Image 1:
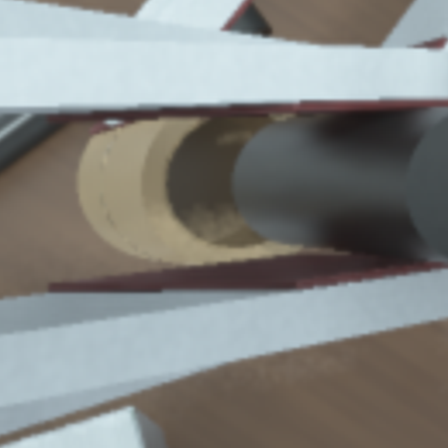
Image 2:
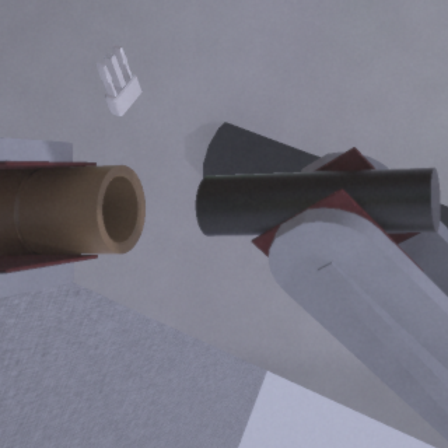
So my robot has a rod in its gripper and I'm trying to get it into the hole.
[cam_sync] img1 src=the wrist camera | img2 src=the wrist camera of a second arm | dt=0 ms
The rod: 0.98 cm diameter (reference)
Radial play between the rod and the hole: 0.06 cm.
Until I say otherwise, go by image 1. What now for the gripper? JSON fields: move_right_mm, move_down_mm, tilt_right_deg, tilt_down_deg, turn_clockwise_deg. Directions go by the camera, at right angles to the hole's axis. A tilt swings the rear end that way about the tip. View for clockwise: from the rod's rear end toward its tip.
{"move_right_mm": -0.2, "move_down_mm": 0.0, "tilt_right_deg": 0, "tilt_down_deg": 0, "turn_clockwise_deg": 0}
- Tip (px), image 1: (303, 180)
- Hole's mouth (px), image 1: (242, 179)
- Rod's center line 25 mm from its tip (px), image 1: (419, 183)
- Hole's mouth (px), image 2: (122, 209)
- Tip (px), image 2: (209, 205)
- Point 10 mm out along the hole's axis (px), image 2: (178, 207)
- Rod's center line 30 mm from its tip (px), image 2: (391, 200)
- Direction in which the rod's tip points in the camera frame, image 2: [-0.98, 0.04, 0.21]
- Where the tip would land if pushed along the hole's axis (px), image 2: (122, 208)
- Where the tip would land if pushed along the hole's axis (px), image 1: (245, 179)
